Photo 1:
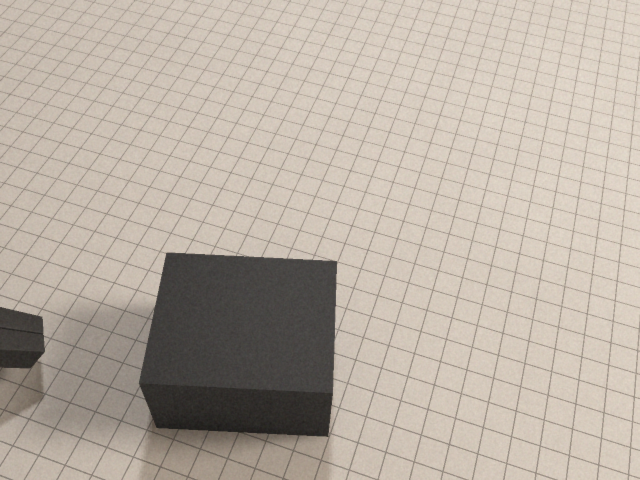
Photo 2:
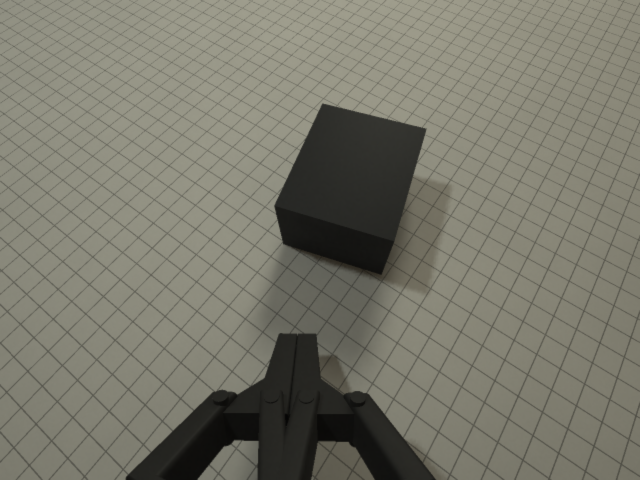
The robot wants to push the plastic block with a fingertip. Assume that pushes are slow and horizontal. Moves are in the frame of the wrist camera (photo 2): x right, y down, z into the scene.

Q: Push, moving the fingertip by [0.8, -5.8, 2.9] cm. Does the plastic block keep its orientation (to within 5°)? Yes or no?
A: No

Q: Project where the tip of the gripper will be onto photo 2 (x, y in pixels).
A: [319, 203]

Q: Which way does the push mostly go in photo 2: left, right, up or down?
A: up

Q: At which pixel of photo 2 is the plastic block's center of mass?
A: [351, 188]

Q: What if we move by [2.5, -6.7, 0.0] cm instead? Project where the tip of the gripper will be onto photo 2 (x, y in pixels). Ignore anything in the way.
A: [361, 170]

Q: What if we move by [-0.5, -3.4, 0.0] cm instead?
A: [284, 256]

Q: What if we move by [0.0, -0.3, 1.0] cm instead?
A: [300, 331]

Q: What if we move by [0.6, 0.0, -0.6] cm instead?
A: [311, 350]
